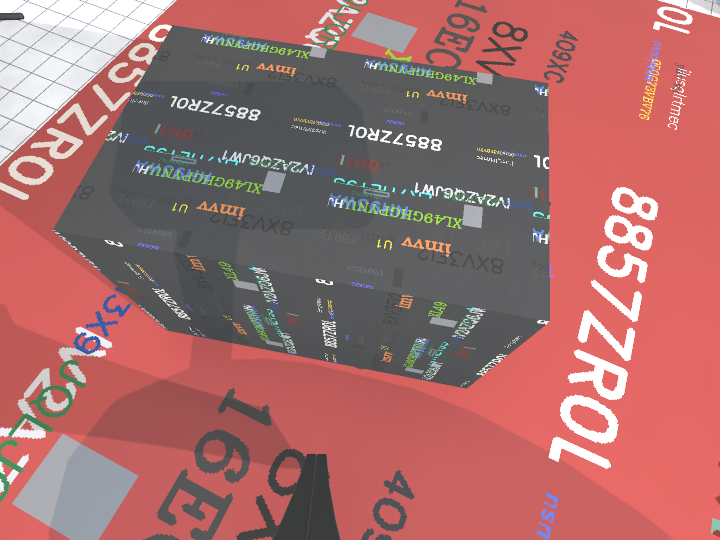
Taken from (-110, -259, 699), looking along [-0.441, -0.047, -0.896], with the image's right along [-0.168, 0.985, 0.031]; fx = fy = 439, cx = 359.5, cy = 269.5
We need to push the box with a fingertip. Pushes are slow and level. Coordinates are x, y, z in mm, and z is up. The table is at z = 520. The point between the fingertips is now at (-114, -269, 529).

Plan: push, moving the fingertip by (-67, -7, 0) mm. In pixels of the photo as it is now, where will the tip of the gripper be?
(334, 293)

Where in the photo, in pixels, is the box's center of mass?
(332, 223)

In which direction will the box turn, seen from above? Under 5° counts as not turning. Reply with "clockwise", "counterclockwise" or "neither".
neither
